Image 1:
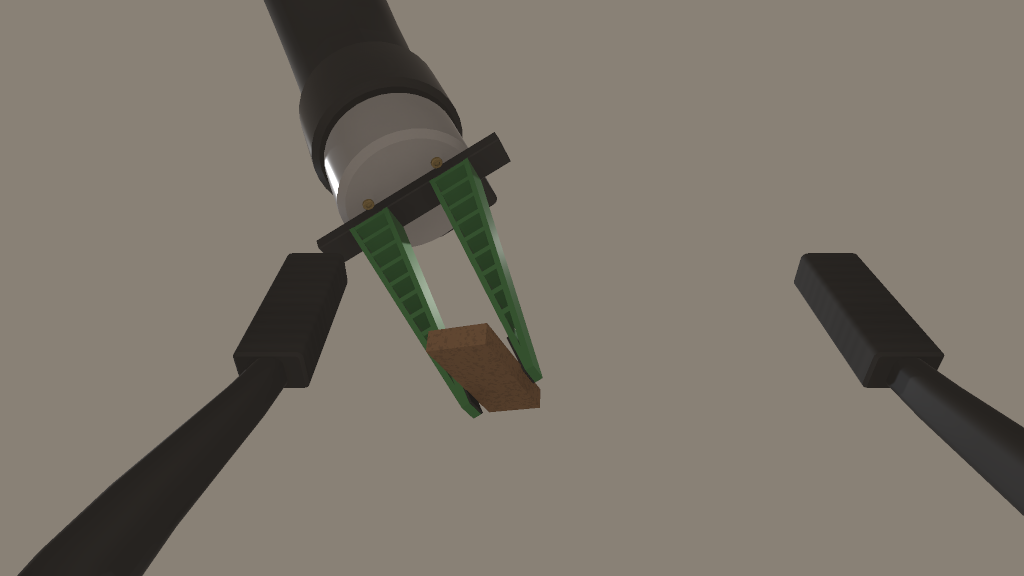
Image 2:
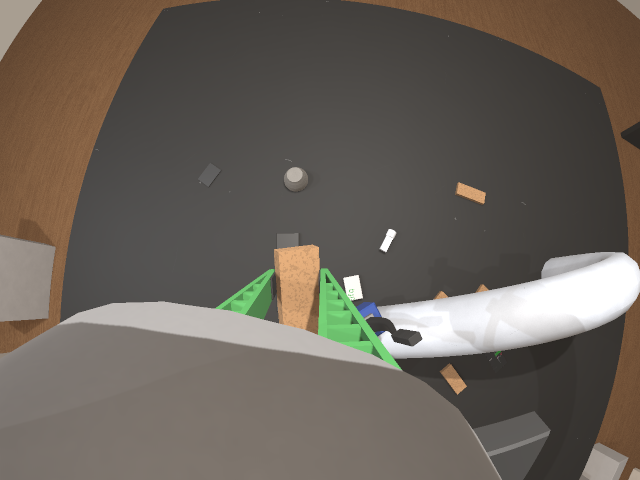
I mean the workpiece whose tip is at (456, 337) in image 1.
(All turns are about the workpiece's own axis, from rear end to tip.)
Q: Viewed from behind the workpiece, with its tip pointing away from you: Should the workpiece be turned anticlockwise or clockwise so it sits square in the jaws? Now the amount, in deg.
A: 26.8° clockwise

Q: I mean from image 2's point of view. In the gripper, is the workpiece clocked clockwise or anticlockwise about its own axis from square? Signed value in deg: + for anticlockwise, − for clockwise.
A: +26.8

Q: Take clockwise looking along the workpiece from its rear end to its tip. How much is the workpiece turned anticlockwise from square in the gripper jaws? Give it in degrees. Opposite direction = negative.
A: +26.8

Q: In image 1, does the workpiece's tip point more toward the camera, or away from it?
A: toward

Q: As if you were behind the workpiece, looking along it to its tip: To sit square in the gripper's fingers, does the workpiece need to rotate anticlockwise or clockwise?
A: clockwise

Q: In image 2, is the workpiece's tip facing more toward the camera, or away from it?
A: away
